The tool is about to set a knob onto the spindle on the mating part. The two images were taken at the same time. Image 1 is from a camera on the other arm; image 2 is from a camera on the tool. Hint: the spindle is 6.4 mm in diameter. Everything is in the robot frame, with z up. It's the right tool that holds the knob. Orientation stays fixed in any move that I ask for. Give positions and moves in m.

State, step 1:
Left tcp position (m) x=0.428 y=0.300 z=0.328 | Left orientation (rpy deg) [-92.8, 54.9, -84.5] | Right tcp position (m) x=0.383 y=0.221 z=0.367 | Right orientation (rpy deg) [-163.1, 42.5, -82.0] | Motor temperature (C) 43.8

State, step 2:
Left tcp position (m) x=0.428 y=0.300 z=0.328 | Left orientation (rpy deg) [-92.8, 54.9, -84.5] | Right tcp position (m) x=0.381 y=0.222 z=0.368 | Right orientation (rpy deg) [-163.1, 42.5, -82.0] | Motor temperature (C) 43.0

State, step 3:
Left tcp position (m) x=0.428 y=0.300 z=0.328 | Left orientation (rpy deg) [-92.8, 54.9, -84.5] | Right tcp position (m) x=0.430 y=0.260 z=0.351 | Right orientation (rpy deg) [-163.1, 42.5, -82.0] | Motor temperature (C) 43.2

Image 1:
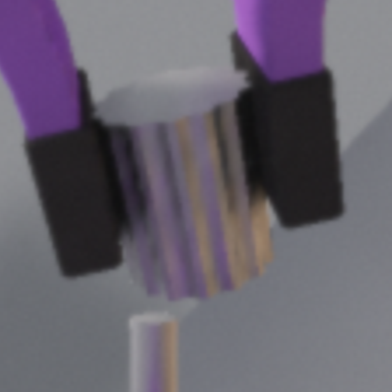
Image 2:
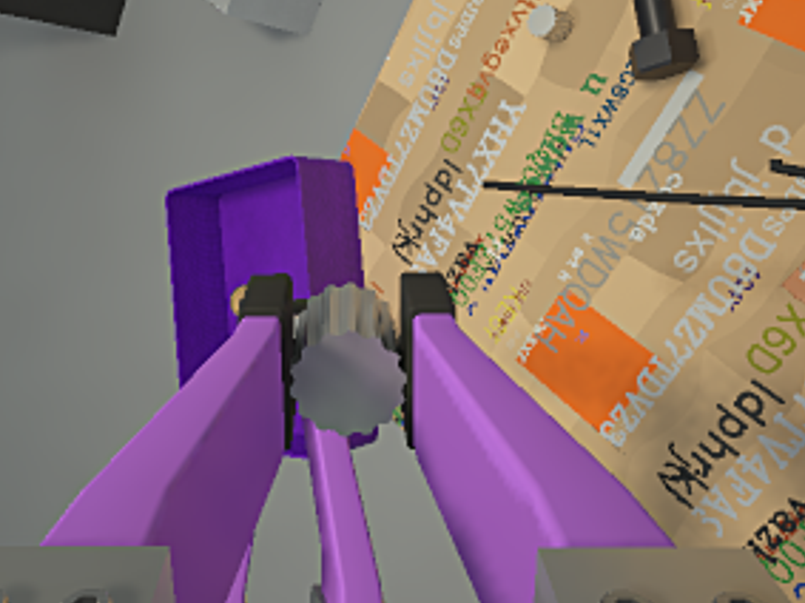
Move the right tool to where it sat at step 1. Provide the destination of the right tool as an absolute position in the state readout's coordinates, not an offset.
x=0.383 y=0.221 z=0.367
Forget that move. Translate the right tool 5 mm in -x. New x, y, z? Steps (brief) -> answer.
Now at x=0.430 y=0.260 z=0.351
Move by x=-0.005 y=0.000 z=0.000
x: 0.430 - 0.005 = 0.425
y: 0.260 + 0.000 = 0.260
z: 0.351 + 0.000 = 0.351
So: x=0.425 y=0.260 z=0.351
